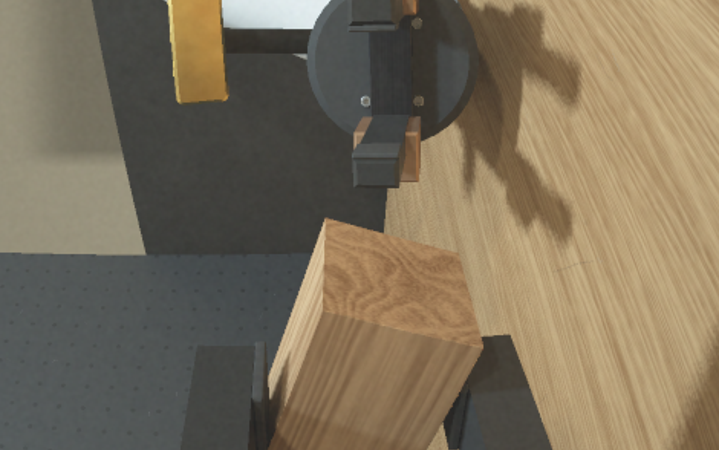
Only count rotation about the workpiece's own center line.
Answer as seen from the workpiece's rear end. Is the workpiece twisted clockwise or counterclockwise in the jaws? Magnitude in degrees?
17° clockwise
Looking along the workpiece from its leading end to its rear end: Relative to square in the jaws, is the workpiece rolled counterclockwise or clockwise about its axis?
Counterclockwise
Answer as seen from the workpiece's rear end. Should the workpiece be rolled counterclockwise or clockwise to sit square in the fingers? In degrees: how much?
17° counterclockwise
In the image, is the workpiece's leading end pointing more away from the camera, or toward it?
Away
